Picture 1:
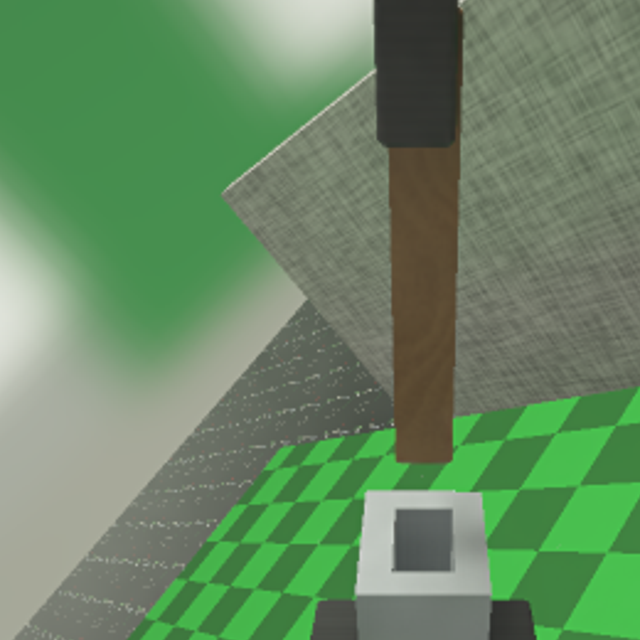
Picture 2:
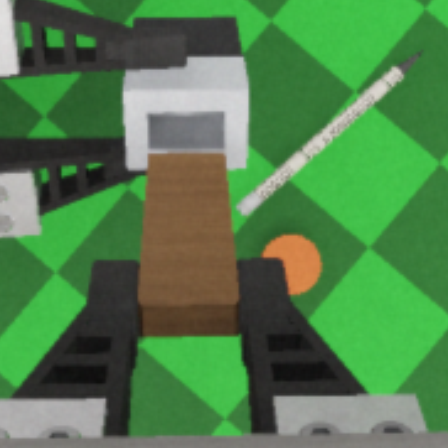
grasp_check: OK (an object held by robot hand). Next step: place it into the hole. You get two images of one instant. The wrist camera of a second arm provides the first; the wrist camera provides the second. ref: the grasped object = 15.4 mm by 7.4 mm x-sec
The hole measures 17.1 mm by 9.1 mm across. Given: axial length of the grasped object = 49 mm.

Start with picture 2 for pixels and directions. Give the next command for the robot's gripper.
It's lined up and straight, so slide it straight in.
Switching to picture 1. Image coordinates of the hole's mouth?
(423, 538)
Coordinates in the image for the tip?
(423, 438)
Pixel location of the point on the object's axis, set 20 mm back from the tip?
(424, 292)
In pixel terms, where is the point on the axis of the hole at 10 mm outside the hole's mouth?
(423, 481)
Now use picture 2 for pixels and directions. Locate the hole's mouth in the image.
(186, 131)
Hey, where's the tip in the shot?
(186, 167)
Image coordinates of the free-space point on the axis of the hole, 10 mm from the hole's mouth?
(186, 152)
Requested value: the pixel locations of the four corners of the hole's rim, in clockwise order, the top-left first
(146, 112), (225, 111), (225, 149), (148, 150)
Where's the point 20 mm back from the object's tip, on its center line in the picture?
(187, 219)
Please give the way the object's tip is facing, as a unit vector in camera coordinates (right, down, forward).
[-0.01, -0.57, 0.82]
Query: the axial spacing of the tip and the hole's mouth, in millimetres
16.9
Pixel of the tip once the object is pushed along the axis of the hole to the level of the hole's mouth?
(186, 131)
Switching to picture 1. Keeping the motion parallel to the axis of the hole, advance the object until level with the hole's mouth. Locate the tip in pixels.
(423, 538)
